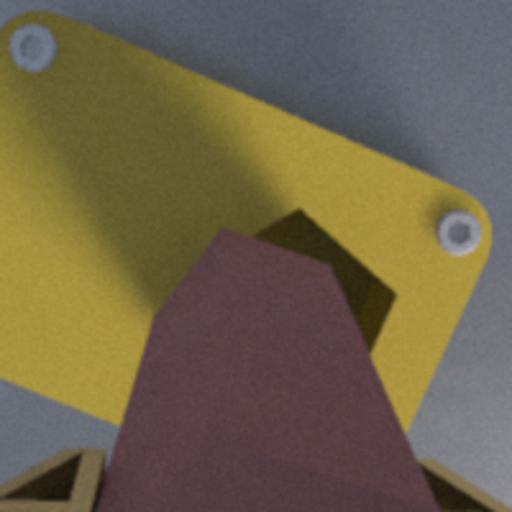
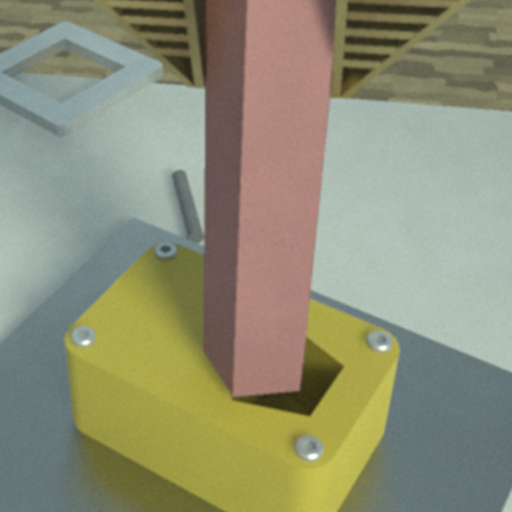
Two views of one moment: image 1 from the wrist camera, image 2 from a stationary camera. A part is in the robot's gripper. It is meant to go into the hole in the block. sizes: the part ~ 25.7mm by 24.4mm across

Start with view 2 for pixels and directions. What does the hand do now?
Twist the part 21 deg clockwise, as seen from its tail end. Move the part 5.6 mm to the right. Then guide it straight in.
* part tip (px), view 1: (249, 319)
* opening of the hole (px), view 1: (288, 319)
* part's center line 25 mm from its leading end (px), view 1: (251, 355)
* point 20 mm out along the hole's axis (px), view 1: (295, 345)
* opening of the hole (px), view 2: (279, 368)
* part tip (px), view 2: (257, 358)
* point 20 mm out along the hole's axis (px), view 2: (284, 310)
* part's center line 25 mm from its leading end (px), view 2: (261, 285)
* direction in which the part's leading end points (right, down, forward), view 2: [0.05, 0.78, 0.62]
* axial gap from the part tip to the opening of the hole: 2.1 mm
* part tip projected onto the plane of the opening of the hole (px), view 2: (257, 364)
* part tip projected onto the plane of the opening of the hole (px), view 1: (249, 316)
